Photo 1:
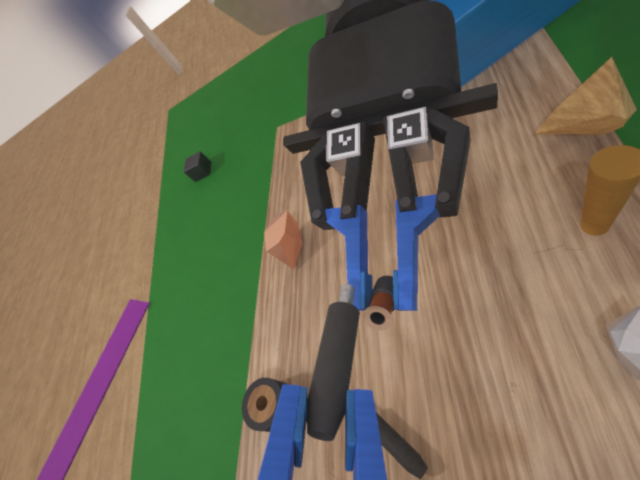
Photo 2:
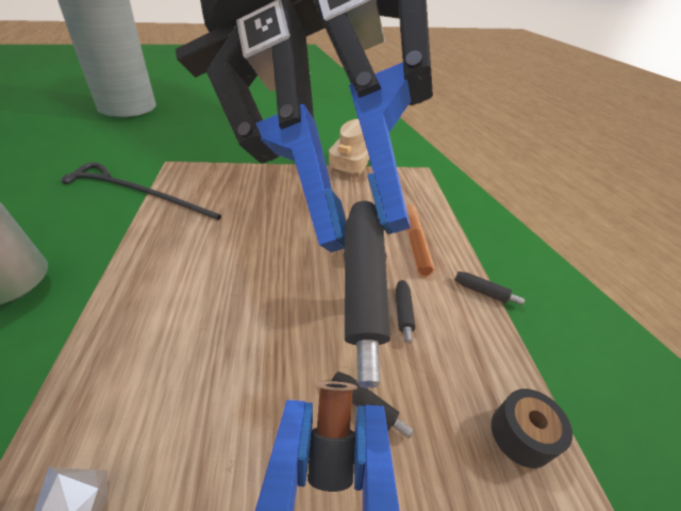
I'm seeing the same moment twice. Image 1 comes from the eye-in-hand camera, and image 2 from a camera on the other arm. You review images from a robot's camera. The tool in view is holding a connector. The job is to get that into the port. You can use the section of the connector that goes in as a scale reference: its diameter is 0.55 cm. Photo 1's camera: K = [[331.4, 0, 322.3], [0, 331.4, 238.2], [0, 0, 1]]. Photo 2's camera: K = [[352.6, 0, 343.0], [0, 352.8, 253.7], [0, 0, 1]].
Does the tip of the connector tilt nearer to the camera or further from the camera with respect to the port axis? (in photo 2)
nearer

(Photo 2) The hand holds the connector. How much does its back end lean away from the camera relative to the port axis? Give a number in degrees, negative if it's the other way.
20

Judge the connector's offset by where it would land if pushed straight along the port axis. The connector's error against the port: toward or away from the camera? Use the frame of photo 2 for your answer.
Toward

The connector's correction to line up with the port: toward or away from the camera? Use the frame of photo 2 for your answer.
Away

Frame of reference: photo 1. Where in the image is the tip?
(348, 287)

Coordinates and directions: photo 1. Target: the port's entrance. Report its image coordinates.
(377, 318)

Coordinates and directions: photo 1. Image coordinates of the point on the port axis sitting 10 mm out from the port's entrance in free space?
(371, 334)

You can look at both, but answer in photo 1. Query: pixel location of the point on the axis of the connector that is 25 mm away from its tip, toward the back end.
(337, 346)

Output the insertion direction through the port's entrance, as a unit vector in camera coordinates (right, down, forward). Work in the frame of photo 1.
[0.35, -0.40, 0.85]

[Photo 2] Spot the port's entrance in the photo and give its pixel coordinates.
(336, 385)

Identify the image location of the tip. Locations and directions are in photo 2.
(368, 386)

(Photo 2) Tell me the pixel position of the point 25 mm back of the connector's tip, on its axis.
(365, 288)

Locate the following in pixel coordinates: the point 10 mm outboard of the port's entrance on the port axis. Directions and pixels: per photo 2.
(338, 348)

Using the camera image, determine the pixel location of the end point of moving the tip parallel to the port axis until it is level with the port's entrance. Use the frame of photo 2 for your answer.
(368, 401)

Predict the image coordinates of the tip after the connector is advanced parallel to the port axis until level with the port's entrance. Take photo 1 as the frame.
(350, 282)

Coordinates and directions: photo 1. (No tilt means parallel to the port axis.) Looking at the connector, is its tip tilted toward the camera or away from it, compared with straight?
toward

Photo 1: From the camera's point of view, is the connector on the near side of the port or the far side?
The near side.
